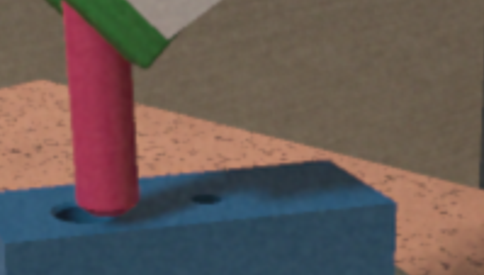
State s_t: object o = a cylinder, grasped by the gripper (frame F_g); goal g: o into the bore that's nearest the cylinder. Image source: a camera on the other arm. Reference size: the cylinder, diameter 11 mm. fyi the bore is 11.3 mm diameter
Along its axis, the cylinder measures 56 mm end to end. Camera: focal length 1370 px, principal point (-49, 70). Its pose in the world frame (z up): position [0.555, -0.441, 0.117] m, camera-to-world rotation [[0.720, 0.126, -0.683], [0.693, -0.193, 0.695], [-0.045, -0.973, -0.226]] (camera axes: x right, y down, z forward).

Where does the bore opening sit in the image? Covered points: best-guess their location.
(86, 211)

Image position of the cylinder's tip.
(108, 209)

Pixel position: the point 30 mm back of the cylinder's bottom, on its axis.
(98, 42)

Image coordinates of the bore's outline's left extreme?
(54, 211)

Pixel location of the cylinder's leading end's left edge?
(88, 210)

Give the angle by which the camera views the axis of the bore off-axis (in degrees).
71°

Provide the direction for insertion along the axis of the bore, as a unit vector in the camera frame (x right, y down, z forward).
[0.04, 0.97, 0.23]

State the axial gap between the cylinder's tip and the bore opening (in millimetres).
1.9 mm

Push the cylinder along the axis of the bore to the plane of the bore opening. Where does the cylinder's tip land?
(108, 220)

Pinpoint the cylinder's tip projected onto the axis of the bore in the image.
(86, 201)

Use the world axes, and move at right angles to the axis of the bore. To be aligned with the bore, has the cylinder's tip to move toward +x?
no

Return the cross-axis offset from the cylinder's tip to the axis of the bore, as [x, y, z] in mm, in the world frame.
[-5.9, 1.3, 0.0]

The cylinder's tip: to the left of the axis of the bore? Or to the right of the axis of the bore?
right

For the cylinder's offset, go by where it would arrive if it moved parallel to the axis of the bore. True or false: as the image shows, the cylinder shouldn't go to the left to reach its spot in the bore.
False

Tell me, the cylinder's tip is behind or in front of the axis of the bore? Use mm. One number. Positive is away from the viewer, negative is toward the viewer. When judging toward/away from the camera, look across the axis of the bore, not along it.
-4.7

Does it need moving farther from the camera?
Yes.

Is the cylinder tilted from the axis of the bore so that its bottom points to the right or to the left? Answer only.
right

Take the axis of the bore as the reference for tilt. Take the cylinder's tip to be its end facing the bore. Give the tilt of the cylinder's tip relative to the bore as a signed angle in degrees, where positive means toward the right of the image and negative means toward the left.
+2°

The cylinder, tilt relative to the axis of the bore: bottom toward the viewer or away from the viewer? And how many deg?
away, 2°

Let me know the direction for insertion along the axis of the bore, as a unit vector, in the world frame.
[0.00, 0.00, -1.00]
